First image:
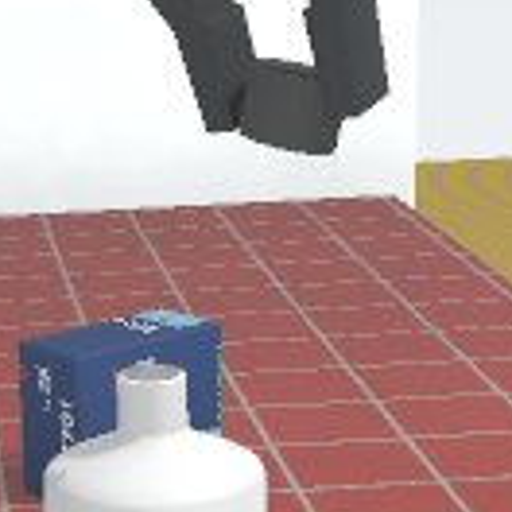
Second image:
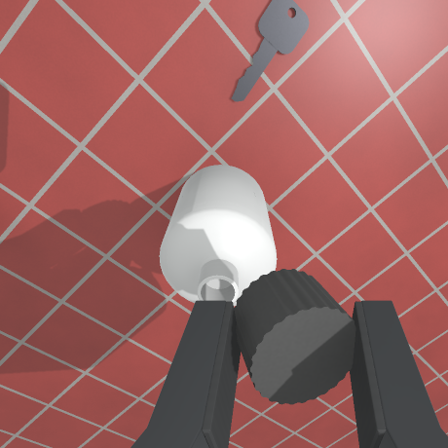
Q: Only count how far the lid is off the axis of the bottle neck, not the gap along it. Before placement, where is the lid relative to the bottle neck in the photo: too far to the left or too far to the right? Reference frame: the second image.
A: It's too far to the right.
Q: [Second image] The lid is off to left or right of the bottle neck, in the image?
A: Right
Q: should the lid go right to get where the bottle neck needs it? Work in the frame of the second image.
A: no
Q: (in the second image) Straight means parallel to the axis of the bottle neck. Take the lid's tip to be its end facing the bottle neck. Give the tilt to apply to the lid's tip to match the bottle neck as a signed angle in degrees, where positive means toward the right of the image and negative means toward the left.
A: +12°
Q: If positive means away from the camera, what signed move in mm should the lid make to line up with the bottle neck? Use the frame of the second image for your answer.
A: +29.0 mm
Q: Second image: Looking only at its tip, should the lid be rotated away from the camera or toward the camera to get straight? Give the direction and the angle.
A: Toward the camera, 6°
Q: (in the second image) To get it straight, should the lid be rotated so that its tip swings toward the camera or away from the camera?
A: Toward the camera
